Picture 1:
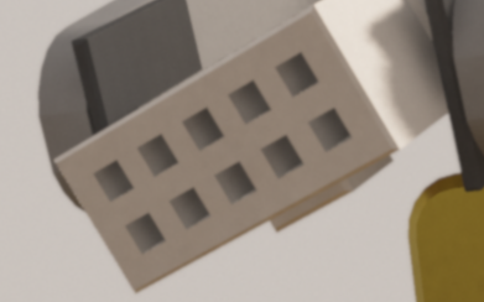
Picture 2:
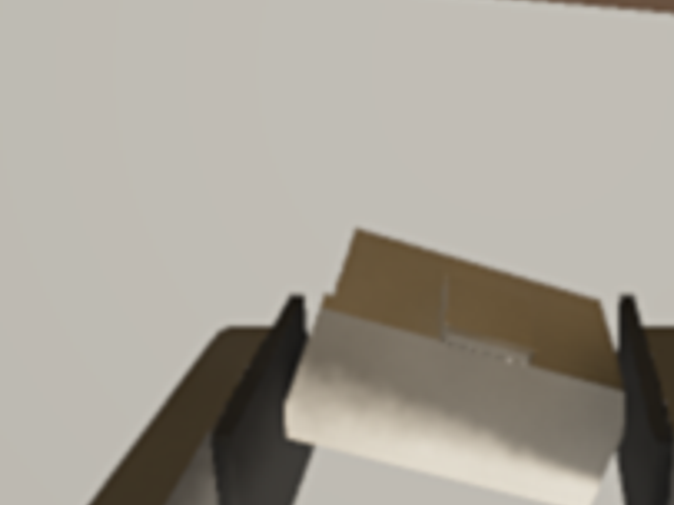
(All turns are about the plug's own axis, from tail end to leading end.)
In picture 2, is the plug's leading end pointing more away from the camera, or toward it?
away
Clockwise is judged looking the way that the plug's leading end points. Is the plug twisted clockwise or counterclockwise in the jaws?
clockwise
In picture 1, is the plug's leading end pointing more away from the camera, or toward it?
toward
